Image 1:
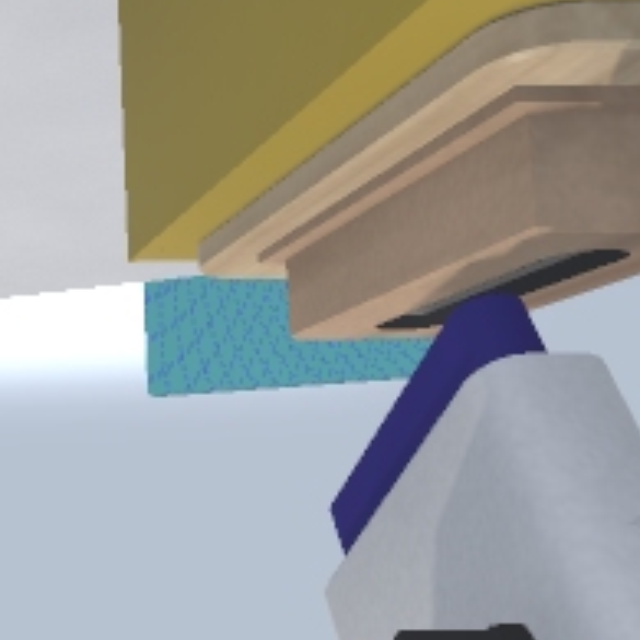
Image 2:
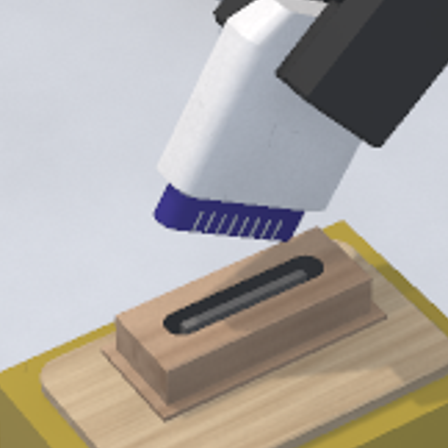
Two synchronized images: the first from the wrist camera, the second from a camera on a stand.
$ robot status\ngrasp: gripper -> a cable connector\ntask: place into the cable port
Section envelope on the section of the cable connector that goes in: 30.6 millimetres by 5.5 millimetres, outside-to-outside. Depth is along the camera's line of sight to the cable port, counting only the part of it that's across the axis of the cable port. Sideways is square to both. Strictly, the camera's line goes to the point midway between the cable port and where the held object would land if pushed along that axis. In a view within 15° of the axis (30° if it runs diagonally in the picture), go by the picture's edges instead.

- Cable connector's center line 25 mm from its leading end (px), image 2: (289, 97)
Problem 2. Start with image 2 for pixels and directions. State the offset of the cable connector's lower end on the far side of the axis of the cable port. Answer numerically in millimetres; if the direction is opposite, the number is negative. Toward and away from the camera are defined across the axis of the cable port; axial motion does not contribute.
5.3
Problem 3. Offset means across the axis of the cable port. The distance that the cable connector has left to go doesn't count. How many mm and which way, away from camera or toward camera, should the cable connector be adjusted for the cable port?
5.3 mm toward the camera.
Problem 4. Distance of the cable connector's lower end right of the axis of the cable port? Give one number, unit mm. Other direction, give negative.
-3.7
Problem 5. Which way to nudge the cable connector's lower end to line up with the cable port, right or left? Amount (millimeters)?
Right, 3.7 mm
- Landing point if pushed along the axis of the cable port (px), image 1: (408, 296)
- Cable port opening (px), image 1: (485, 295)
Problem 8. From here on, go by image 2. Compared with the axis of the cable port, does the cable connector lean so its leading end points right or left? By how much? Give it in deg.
Left, 25 degrees
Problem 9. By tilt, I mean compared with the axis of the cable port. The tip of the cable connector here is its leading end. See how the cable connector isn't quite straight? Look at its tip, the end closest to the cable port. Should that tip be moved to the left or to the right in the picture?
Right
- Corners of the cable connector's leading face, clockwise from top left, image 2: (148, 211), (276, 225), (294, 243), (166, 230)
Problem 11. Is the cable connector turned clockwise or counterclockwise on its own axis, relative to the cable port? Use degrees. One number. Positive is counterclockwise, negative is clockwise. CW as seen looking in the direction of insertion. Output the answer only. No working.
0
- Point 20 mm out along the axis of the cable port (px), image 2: (245, 202)
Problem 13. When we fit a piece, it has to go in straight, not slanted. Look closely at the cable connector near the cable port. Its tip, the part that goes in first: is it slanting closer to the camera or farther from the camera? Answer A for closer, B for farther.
A
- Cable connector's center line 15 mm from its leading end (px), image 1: (477, 576)
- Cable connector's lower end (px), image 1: (415, 417)
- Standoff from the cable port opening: 10.1 mm
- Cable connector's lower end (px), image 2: (222, 227)
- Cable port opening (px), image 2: (244, 294)
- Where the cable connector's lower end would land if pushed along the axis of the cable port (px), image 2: (222, 273)
